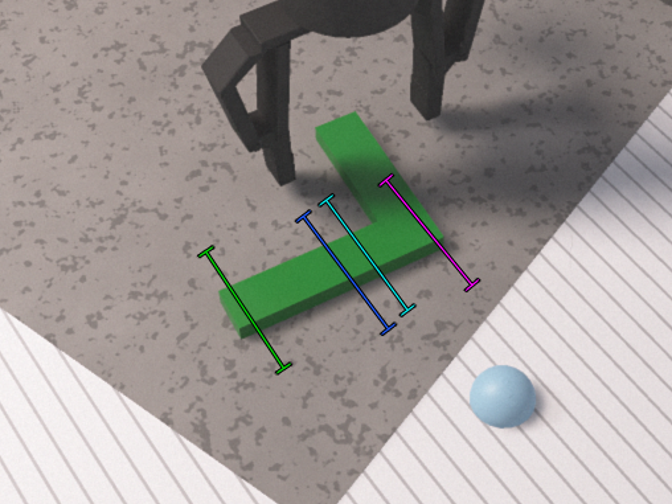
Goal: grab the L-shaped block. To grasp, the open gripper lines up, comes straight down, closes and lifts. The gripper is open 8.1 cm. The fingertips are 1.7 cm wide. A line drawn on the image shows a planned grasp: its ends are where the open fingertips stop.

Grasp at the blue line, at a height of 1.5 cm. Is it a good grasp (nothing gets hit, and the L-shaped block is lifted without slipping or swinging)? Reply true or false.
false
